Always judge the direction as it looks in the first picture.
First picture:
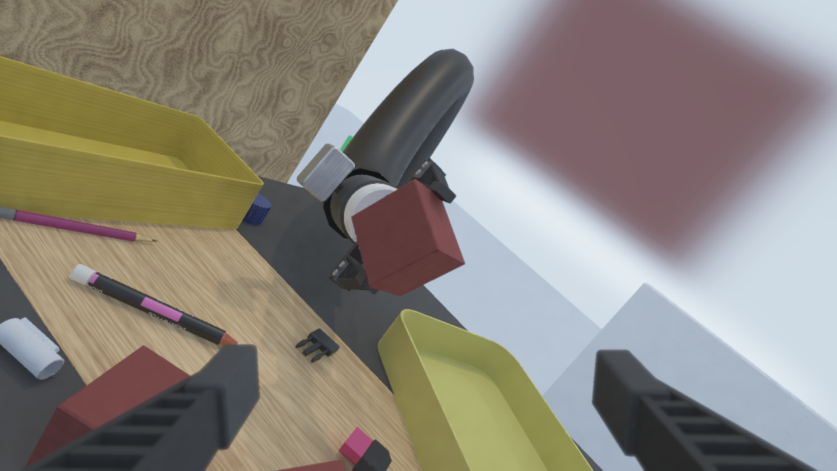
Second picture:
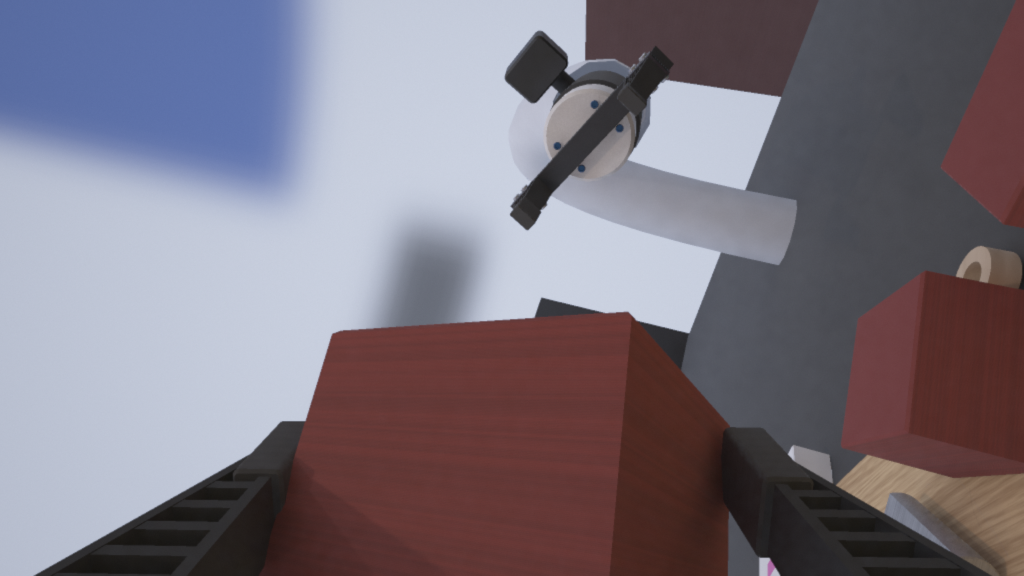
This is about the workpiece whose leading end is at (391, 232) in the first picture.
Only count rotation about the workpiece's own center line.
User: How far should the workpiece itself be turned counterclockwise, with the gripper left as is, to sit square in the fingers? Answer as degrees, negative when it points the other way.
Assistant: 30
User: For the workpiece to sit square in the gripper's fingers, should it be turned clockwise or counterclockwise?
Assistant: Counterclockwise
